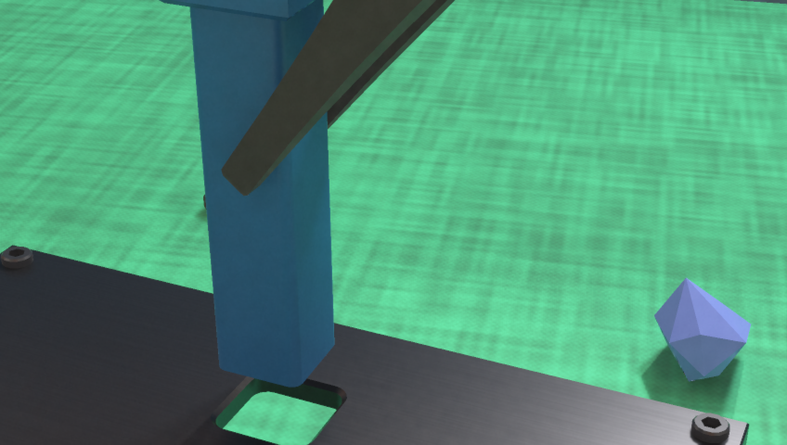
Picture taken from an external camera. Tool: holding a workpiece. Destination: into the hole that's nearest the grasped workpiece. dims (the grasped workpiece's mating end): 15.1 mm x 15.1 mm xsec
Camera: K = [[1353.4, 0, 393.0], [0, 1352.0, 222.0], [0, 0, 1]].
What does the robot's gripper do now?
Move the workpiece 1.9 mm toward the viewer. Then push it straight in.
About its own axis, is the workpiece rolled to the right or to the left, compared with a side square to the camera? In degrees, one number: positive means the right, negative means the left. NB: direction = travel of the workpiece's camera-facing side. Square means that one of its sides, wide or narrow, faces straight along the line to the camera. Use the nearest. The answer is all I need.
-29
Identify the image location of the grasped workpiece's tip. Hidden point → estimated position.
(277, 354)
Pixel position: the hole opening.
(279, 406)
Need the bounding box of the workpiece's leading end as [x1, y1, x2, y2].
[215, 321, 338, 389]
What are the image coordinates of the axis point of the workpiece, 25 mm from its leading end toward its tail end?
(270, 222)
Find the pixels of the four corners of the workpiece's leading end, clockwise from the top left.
(259, 321), (338, 340), (297, 389), (215, 368)
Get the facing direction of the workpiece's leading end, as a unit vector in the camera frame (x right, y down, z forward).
[0.01, 0.87, 0.48]
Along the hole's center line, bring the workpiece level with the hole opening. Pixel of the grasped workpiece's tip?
(278, 399)
